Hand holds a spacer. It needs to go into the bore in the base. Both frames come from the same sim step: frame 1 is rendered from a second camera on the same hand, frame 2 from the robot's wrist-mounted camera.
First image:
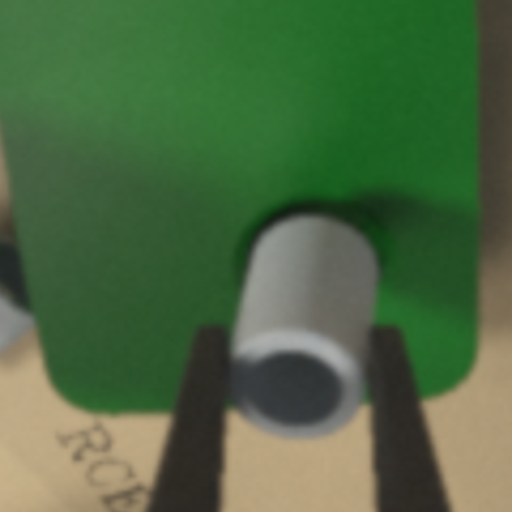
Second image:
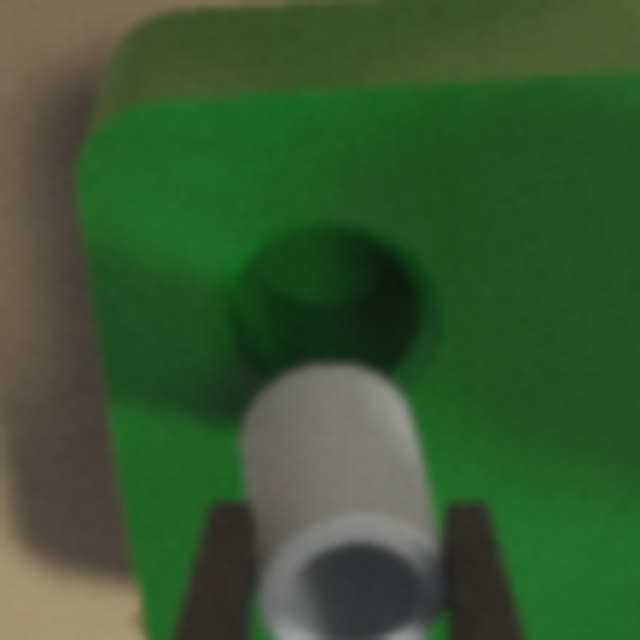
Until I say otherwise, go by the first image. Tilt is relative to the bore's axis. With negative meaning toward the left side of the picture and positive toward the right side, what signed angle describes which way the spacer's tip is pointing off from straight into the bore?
+6°

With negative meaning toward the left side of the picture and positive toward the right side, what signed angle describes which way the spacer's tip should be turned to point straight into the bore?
-6°

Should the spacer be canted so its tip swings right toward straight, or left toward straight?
Left

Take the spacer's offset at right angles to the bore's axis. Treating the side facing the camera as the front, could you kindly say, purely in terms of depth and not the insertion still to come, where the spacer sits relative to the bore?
In front of it
